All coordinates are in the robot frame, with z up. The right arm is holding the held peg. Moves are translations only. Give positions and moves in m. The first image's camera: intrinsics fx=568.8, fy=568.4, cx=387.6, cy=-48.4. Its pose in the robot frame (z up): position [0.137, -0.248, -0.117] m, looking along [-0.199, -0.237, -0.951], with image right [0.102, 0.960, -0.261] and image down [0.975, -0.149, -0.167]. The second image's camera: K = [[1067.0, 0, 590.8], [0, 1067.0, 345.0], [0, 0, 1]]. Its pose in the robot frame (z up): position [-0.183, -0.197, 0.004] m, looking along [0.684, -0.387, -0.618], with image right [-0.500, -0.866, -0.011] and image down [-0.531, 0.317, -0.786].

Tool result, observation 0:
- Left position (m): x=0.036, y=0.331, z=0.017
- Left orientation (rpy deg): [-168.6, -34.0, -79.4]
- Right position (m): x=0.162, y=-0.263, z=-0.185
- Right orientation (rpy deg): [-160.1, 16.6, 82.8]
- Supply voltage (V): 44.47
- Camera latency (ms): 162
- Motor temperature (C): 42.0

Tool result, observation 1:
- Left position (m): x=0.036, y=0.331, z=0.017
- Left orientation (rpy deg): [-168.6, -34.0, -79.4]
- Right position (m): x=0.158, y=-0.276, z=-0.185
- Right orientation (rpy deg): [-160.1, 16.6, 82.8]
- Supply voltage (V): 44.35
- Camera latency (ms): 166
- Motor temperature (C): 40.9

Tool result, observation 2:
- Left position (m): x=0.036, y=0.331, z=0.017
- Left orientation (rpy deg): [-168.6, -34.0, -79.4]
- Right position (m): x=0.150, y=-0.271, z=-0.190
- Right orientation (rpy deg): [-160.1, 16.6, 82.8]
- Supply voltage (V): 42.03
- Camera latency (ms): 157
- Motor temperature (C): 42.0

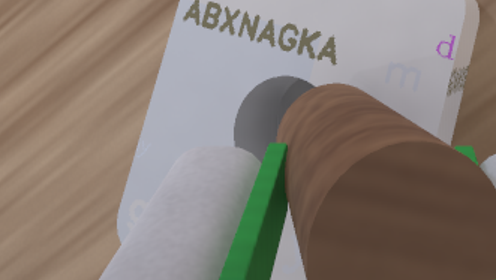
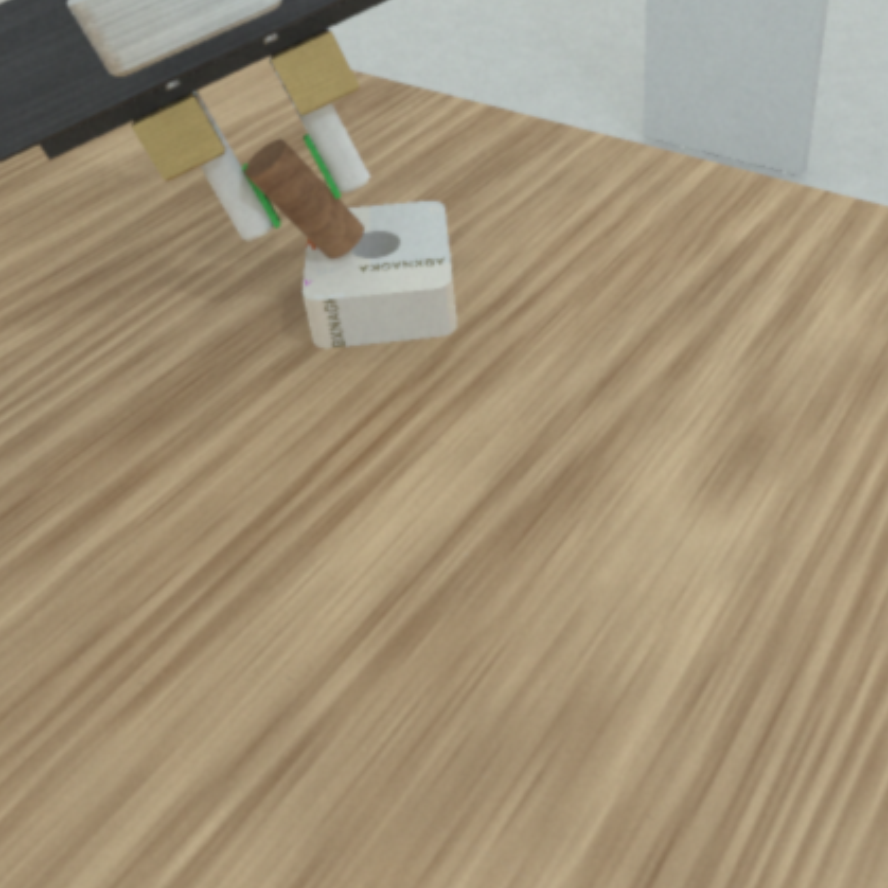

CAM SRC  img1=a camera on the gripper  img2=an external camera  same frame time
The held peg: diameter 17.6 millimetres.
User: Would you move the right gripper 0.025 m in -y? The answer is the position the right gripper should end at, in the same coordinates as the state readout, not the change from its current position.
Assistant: x=0.150, y=-0.296, z=-0.190
